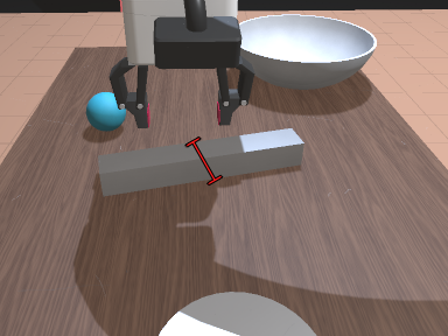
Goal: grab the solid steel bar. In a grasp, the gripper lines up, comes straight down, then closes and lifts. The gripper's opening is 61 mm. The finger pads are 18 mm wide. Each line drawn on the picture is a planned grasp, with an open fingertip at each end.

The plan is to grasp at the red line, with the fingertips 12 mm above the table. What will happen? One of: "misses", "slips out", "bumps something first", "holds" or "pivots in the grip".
holds
